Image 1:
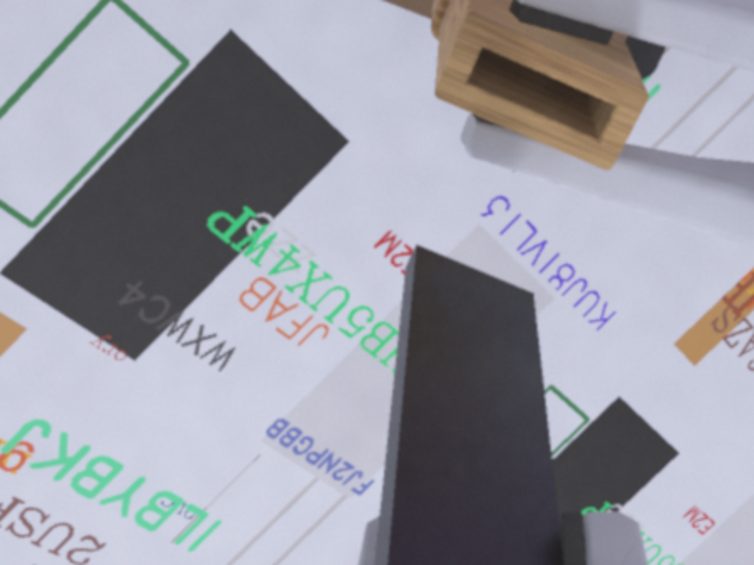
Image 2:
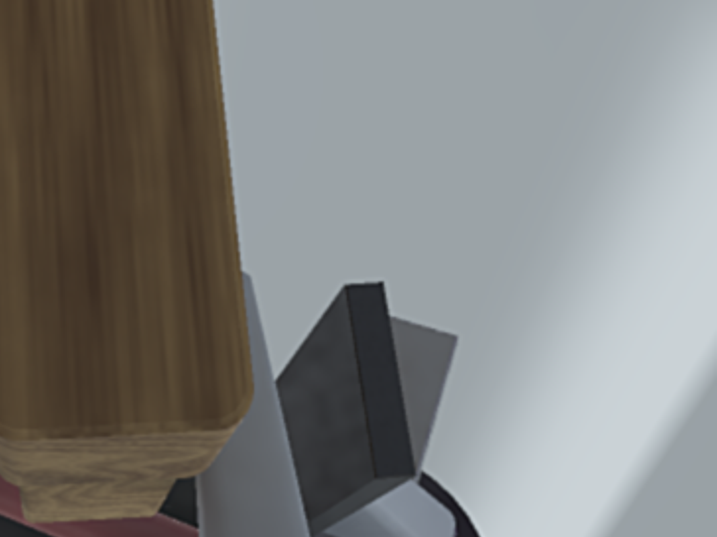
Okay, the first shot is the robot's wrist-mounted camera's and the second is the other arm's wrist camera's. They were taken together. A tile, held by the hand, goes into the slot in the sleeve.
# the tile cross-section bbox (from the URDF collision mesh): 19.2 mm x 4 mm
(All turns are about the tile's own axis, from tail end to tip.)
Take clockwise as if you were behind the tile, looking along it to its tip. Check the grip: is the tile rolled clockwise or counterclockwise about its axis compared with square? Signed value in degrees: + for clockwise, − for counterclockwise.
26
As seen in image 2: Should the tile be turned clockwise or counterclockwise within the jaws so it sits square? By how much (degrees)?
clockwise, 26 deg
